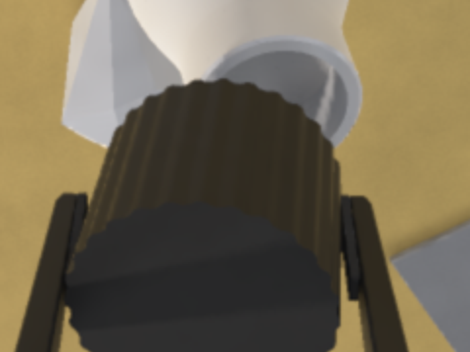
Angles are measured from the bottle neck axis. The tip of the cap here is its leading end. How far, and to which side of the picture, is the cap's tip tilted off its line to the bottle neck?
12° to the right
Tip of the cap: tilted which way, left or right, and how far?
12° to the right
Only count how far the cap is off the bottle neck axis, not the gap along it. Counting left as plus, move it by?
-10 mm
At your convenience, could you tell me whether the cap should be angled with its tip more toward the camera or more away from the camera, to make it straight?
Toward
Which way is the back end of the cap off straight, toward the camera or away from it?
Toward the camera, by 7°.
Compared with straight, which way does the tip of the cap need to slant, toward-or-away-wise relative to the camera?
Toward the camera
